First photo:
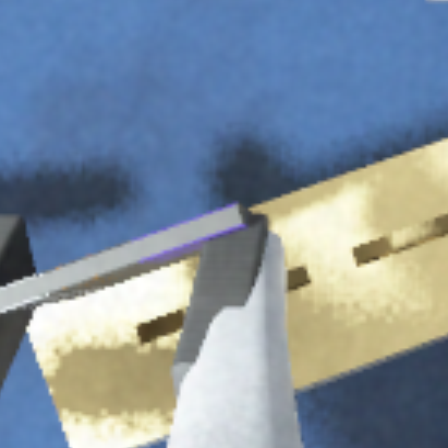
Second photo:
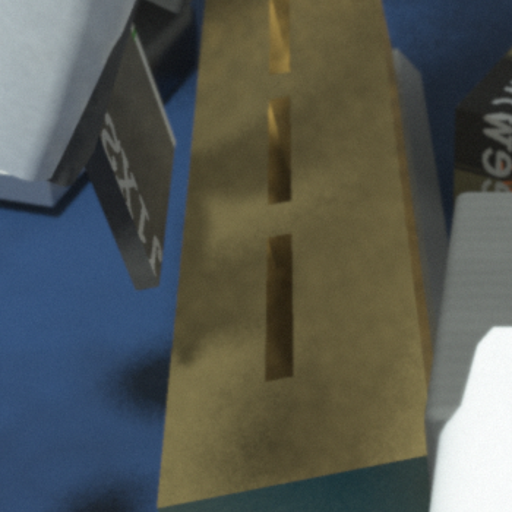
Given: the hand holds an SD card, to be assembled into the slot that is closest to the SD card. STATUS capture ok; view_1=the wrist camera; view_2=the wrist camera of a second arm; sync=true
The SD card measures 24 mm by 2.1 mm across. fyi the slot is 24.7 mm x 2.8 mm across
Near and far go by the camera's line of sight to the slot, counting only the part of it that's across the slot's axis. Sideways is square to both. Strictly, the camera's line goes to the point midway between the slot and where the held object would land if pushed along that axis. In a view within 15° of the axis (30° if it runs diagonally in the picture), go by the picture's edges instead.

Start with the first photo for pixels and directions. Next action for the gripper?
Shift the SD card 6 mm to the right and 7 mm toward the bottom of the picture. Then slide it straight in.
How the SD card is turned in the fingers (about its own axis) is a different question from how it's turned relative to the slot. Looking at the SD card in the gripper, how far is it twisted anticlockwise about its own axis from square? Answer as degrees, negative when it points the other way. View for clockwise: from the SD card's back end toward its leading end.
19
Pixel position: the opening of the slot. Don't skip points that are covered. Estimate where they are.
(222,304)
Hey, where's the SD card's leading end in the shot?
(166,257)
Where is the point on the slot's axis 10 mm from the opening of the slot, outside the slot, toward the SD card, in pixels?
(217,309)
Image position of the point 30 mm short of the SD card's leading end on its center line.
(118,258)
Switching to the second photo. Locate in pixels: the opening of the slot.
(279,302)
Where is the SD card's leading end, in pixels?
(157,212)
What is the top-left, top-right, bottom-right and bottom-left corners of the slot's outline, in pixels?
(267,237), (292,233), (293,376), (265,381)
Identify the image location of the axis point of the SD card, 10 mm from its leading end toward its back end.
(124,125)
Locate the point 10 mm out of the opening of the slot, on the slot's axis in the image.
(256,225)
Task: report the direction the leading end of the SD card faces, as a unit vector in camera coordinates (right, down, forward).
[0.12, 0.77, 0.62]
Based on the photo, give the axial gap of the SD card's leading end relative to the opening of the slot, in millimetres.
16 mm
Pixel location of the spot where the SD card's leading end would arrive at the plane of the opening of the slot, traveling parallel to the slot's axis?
(201,336)
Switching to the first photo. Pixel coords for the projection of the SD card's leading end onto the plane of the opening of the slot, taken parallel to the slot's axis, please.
(179,256)
